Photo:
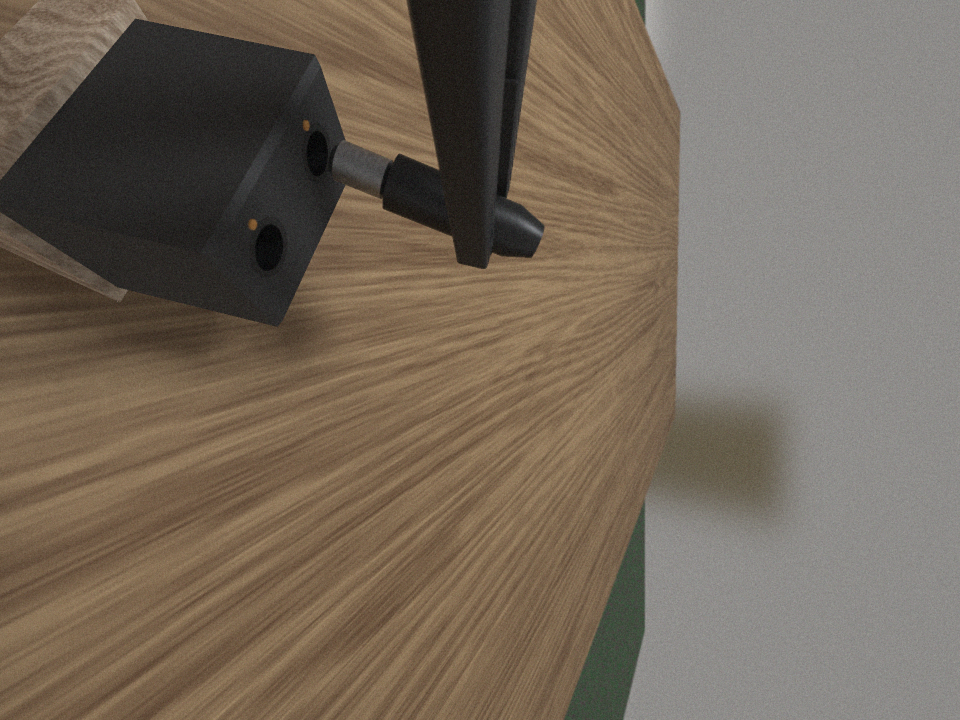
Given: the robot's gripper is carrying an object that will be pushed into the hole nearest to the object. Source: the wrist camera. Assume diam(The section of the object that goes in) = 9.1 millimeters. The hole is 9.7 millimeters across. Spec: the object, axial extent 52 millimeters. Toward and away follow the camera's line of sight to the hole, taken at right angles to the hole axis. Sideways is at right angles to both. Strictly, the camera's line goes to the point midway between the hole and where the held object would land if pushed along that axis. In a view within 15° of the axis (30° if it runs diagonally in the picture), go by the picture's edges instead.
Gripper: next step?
Swing the object's rear end 10 degrees up in the image and 9 degrees towards the camera, pivoting on its leading end. Then guide it straight in.
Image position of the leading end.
(334, 158)
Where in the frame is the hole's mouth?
(317, 154)
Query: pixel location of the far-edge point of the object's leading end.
(338, 158)
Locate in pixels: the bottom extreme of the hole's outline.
(316, 176)
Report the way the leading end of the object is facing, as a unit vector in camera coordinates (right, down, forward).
[-0.93, -0.34, -0.14]
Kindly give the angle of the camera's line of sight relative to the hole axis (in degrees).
62 degrees
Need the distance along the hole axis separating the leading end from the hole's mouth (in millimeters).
4 mm
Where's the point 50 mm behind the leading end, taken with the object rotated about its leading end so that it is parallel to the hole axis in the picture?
(545, 204)
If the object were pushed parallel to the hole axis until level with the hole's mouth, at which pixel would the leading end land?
(317, 154)
